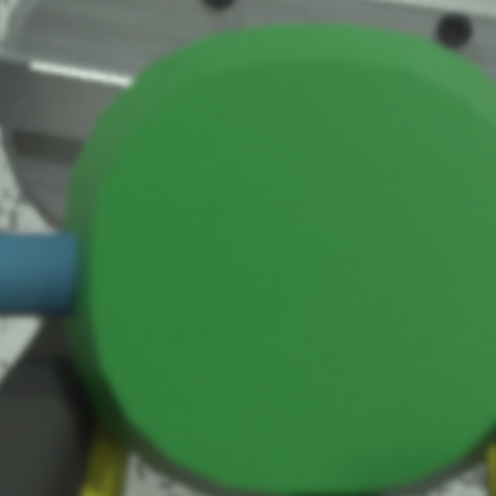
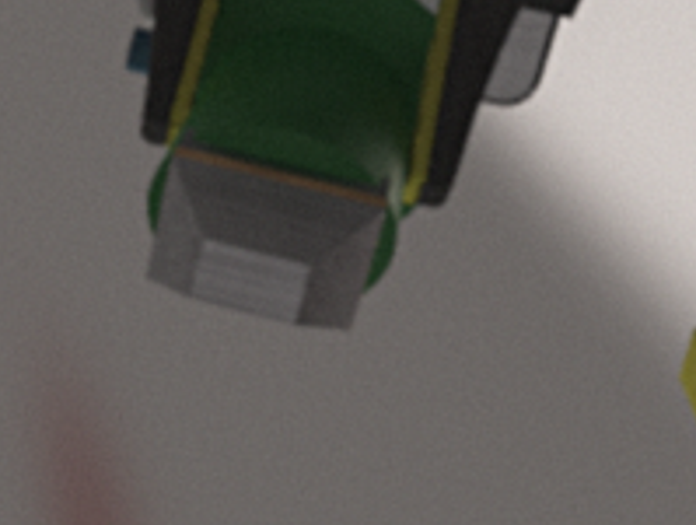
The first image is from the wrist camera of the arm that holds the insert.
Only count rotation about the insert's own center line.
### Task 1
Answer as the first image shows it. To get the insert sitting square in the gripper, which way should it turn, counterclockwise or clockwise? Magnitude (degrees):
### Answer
0 degrees
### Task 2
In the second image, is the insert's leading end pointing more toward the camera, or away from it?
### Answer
Toward
